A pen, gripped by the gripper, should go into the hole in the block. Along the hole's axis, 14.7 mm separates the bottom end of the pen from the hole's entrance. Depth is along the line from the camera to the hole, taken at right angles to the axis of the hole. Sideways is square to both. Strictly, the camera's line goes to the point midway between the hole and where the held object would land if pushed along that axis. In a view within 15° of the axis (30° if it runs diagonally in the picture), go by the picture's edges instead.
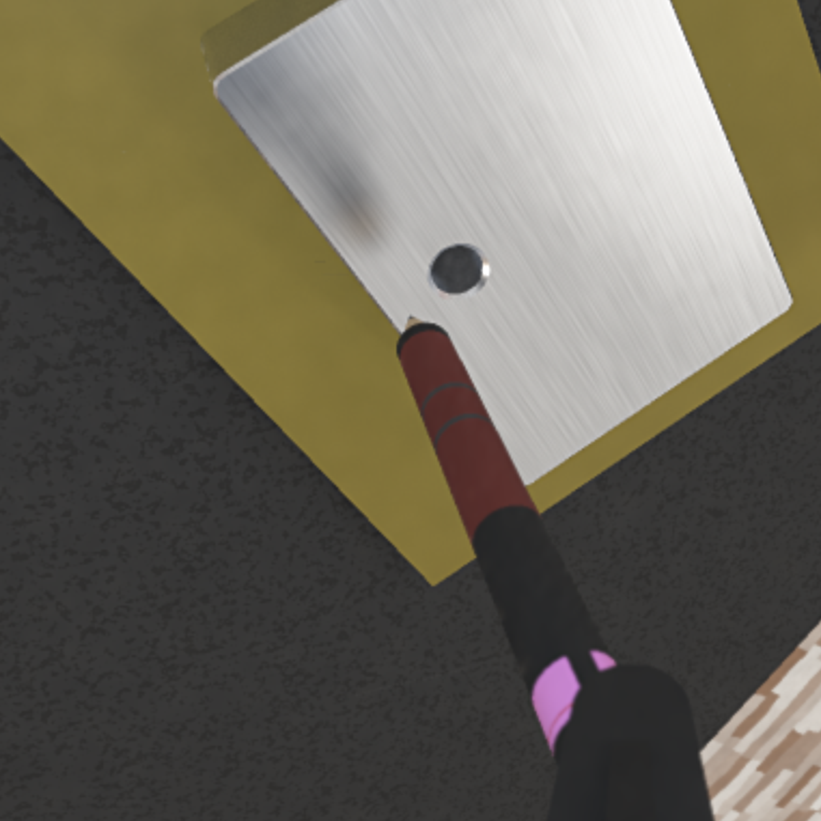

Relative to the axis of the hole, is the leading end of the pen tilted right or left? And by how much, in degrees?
Right, 1°

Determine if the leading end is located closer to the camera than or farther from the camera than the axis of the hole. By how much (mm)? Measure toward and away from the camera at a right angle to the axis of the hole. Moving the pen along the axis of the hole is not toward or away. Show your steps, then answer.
Leading end at (411, 318), hole at (458, 272)
Gap along the axis ≈ 14.7 mm
Pushed straight in, it lands at (392, 281)
Its miss has a component of 23.8 px closer to the camera
Scale that way ≈ 4.79 px/mm
Offset = 23.8 / 4.79 = 5.0 mm
=> Closer, 5.0 mm

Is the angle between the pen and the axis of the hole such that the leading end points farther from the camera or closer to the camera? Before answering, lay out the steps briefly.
Leading end at (411, 318)
50 mm back along its center line: (480, 472)
If it were straight, that would be at (498, 490)
The difference has a component of 23.3 px closer to the camera
At about 5.78 px/mm, that's 23.3 / 5.78 = 4.0 mm
Its rear end leans asin(4.0 / 50) = 5° that way, so its leading end points farther from the camera
=> Farther

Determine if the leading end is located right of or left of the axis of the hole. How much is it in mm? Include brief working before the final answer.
Leading end at (411, 318), hole at (458, 272)
Gap along the axis ≈ 14.7 mm
Pushed straight in, it lands at (392, 281)
Its miss has a component of 62.1 px left
Scale that way ≈ 5.45 px/mm
Offset = 62.1 / 5.45 = 11.4 mm
=> Left, 11.4 mm

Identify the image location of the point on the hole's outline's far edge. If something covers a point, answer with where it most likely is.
(469, 292)

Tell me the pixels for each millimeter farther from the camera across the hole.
4.7

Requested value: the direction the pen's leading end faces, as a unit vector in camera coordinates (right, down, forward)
[-0.36, -0.43, 0.83]

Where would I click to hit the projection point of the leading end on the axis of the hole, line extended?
(481, 307)
